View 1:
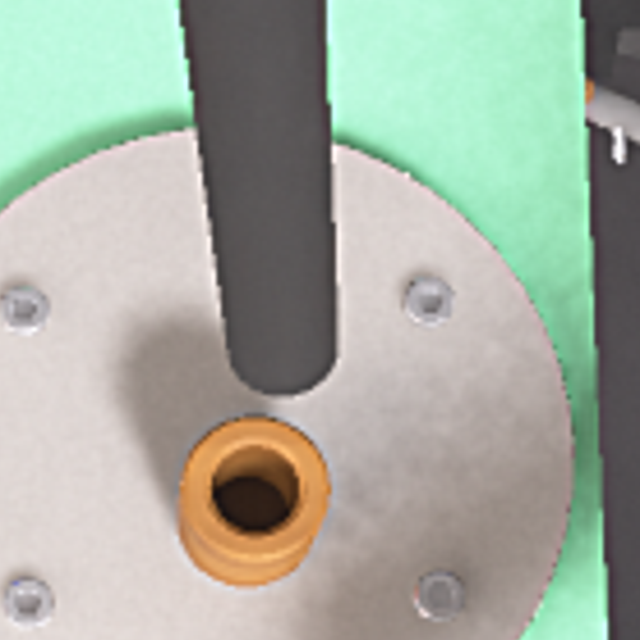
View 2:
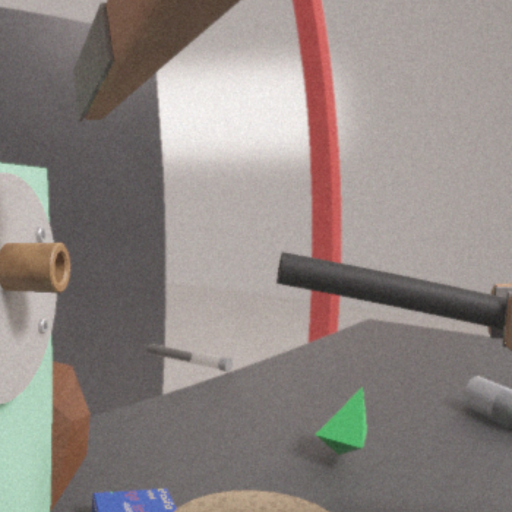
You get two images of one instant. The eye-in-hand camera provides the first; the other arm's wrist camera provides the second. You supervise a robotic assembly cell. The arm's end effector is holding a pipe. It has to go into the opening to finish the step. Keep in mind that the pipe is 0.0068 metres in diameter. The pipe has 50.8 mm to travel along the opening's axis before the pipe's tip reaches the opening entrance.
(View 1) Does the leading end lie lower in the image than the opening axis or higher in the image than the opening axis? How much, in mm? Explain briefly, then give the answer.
Leading end at (282, 345), opening at (255, 487)
Gap along the axis ≈ 50.8 mm
Pushed straight in, it lands at (242, 499)
Its miss has a component of 12.0 px toward the bottom of the picture
Scale that way ≈ 12.23 px/mm
Offset = 12.0 / 12.23 = 1.0 mm
So: Lower, 1.0 mm

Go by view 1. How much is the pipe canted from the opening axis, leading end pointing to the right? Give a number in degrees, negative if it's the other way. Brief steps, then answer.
Leading end at (282, 345)
30 mm back along its center line: (261, 110)
If it were straight, that would be at (321, 199)
The difference has a component of 57.5 px to the left
At about 20.2 px/mm, that's 57.5 / 20.2 = 2.8 mm
Its back end leans asin(2.8 / 30) = 5° that way, so its leading end points to the right
So: 5

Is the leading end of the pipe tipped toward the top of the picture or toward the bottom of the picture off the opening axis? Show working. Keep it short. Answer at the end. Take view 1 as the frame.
Leading end at (282, 345)
30 mm back along its center line: (261, 110)
If it were straight, that would be at (321, 199)
The difference has a component of 92.9 px toward the top of the picture
At about 19.24 px/mm, that's 92.9 / 19.24 = 4.8 mm
Its back end leans asin(4.8 / 30) = 9° that way, so its leading end points toward the bottom of the picture
So: Down
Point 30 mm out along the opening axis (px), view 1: (278, 404)
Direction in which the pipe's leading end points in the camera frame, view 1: [0.12, 0.28, 0.95]
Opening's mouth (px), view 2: (61, 268)
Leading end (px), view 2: (279, 267)
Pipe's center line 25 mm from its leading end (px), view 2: (386, 288)
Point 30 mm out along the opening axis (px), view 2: (186, 270)
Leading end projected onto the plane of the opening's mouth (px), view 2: (62, 263)
